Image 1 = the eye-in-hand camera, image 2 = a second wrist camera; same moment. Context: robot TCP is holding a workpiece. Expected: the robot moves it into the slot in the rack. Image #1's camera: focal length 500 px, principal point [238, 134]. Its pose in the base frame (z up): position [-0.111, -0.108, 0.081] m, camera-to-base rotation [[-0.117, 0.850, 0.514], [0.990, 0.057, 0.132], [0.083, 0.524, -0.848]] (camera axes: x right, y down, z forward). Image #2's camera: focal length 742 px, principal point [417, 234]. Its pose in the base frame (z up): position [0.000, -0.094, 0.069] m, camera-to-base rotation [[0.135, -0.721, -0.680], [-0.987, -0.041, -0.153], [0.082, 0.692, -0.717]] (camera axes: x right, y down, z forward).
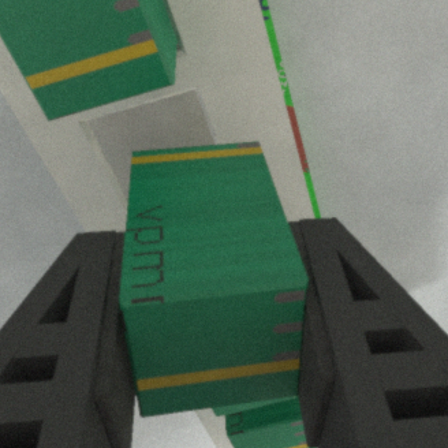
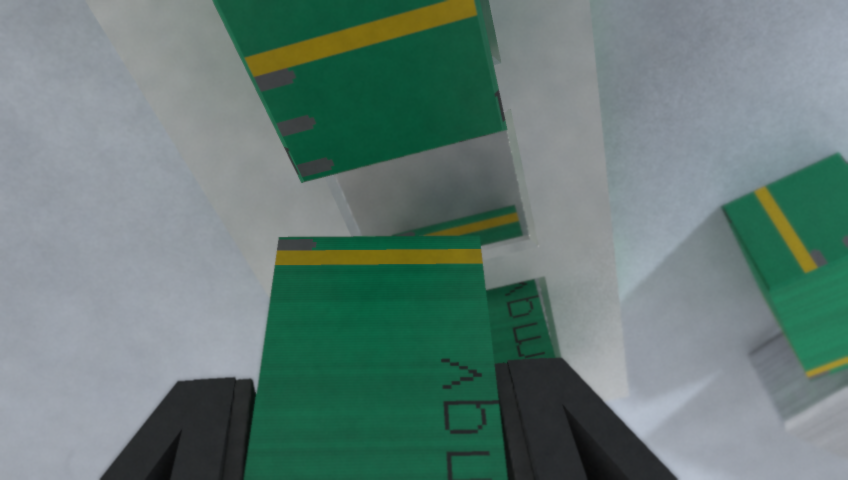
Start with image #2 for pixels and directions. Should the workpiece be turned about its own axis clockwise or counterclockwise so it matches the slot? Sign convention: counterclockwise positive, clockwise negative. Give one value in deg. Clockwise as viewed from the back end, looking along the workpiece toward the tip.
15

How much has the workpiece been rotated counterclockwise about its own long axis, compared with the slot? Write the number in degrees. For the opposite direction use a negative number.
-15

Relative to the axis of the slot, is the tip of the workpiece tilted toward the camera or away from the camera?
Toward

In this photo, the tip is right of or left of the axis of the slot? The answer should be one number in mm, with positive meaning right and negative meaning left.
-7.2

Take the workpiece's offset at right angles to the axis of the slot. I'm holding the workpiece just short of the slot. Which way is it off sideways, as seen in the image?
Left.

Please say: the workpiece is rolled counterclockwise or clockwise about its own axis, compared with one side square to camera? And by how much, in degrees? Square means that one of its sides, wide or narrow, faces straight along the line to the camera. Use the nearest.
2° counterclockwise

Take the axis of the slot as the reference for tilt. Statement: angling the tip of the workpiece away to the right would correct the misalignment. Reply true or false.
false

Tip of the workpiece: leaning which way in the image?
Right
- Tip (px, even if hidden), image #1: [199, 195]
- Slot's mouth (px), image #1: [159, 153]
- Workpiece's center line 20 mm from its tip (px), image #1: [210, 285]
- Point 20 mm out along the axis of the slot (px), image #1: [153, 225]
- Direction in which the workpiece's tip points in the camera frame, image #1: [-0.14, -0.48, 0.86]
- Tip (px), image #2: [381, 295]
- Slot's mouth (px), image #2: [435, 206]
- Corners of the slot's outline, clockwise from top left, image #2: [326, 163], [504, 117], [531, 243], [378, 280]
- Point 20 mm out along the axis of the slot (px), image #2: [455, 336]
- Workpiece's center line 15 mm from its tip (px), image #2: [380, 419]
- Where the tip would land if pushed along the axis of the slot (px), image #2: [376, 211]
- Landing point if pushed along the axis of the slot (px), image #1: [198, 150]
